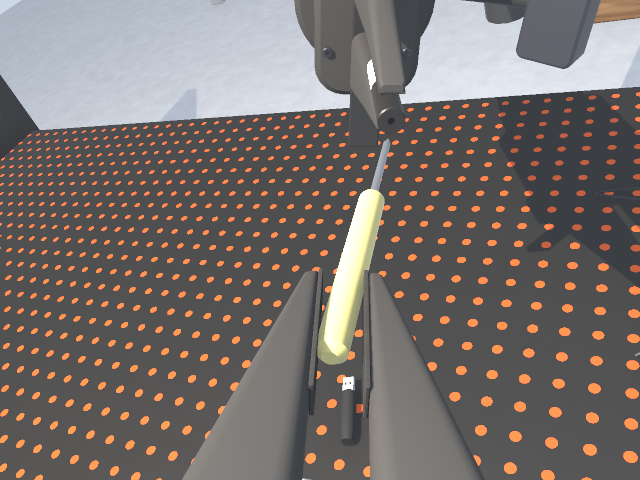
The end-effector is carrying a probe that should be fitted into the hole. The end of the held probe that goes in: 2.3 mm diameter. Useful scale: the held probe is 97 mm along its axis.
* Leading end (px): [388, 138]
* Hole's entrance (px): [391, 121]
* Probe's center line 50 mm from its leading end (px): [365, 225]
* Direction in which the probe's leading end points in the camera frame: [0.21, -0.59, 0.78]
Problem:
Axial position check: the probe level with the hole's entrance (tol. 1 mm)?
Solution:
Yes
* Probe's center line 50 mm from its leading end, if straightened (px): [406, 225]
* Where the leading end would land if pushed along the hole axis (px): [388, 138]
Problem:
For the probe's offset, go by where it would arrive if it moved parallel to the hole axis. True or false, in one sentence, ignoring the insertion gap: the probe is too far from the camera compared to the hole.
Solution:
True, it is too far from the camera.
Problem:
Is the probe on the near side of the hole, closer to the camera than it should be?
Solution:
No
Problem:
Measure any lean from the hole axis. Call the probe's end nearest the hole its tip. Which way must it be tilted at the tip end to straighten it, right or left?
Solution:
left
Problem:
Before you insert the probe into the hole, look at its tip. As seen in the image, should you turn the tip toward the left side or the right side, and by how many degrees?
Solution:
The left side, 12.1 degrees
